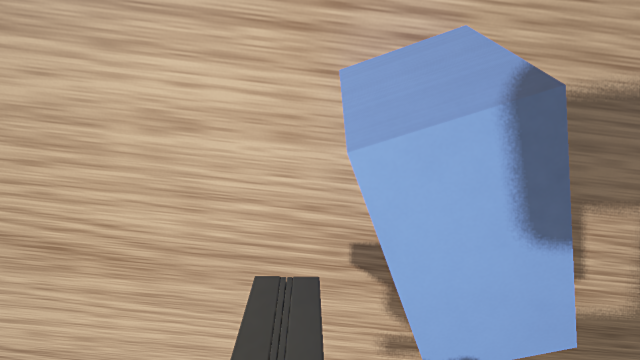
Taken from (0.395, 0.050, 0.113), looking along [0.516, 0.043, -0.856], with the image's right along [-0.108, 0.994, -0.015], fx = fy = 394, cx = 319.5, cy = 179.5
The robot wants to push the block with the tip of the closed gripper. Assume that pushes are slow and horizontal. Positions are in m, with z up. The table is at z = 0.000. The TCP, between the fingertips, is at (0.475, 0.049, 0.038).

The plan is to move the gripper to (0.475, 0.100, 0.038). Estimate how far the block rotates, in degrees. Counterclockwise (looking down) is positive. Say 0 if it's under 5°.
35
